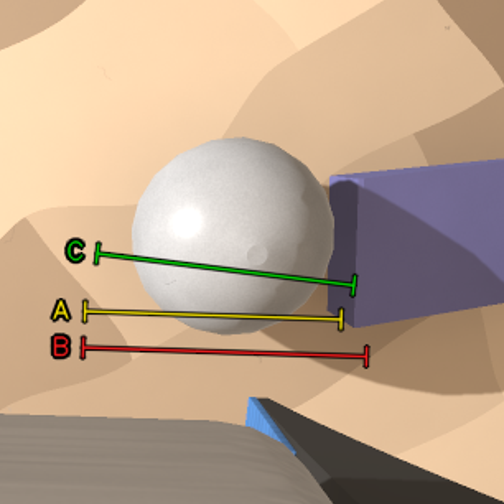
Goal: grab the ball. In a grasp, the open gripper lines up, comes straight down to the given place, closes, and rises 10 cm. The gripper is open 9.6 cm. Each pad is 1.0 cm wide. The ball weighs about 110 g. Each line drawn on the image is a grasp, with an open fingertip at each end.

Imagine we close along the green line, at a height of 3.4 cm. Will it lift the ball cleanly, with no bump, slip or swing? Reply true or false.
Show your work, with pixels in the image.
Open fingertips: [97, 253] and [353, 285]
Way in: clear.
The fingers overlap it by 3.5 cm from their tips.
Width at the pads: 6.8 cm
Once gripped, the pads press on it about 10° from head-on.
Weight: about 110 g
Center of mass: [228, 238], 1.2 cm horizontally from the middle of where it's gripped
The pads can hold that.
Answer: true
